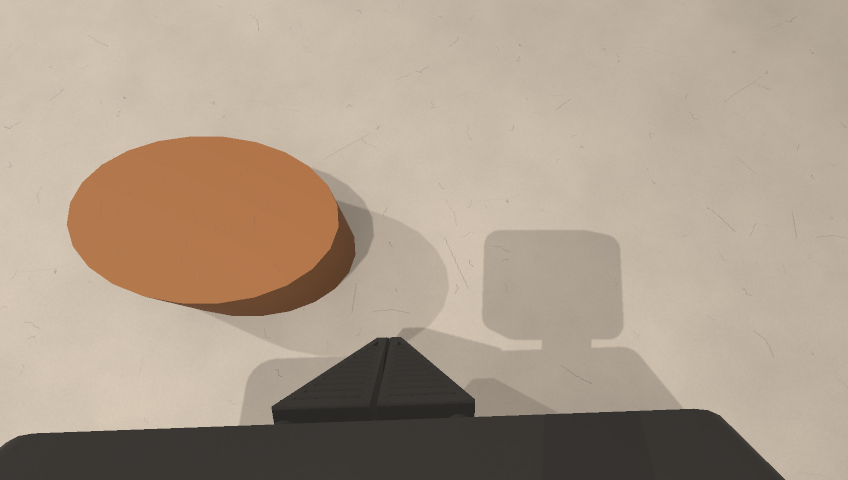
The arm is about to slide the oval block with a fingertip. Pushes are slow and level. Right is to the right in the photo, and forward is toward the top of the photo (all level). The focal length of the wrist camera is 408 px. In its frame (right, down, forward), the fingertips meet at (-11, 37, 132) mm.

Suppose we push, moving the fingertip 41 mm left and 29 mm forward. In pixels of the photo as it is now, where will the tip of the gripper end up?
(272, 264)

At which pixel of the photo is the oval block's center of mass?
(228, 231)

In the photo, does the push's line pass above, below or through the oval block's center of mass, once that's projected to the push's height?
Through it

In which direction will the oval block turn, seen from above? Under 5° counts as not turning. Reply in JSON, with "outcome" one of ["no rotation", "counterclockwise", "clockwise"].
{"outcome": "no rotation"}

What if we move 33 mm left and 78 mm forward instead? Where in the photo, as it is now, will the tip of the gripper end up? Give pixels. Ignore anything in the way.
(307, 139)
